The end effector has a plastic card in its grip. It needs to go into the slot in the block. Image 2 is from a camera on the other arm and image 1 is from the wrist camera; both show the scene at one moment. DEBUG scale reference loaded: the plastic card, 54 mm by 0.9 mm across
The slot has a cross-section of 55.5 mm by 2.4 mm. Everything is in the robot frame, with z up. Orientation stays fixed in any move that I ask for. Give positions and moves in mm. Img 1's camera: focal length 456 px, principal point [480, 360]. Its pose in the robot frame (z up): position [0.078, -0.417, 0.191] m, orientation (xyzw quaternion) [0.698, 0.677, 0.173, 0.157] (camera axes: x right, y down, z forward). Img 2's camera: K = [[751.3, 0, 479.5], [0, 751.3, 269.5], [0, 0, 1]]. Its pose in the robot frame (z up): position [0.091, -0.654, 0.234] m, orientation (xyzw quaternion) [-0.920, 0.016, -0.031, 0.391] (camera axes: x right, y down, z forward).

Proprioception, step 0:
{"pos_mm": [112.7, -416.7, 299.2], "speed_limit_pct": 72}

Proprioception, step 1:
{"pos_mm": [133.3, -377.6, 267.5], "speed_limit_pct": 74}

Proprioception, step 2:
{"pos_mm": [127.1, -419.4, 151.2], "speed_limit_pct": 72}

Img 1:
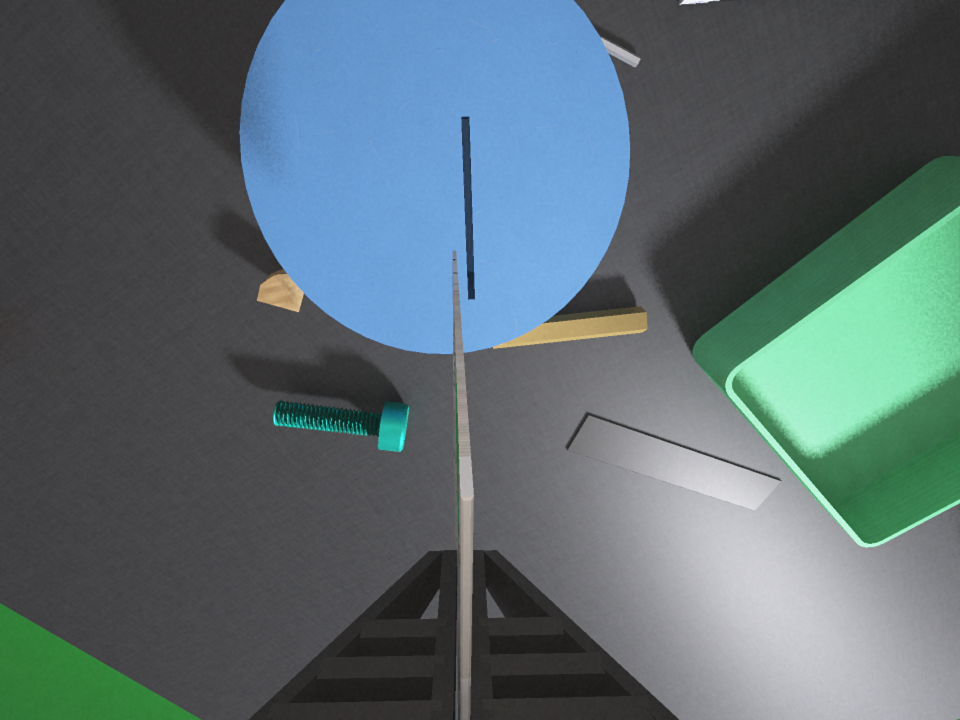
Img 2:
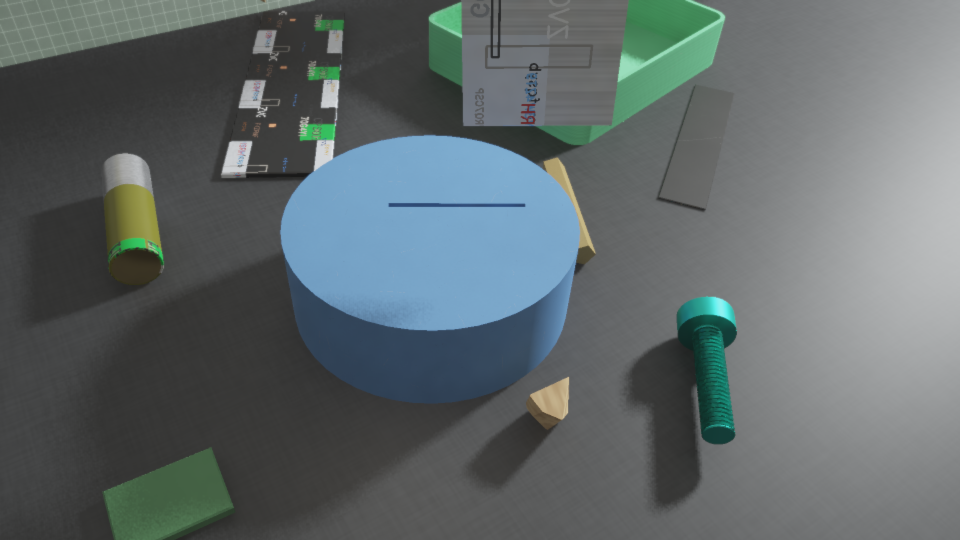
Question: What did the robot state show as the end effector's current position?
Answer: [127.1, -419.4, 151.2]

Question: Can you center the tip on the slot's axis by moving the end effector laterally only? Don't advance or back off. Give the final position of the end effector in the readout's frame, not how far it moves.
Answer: [99.1, -414.5, 151.2]
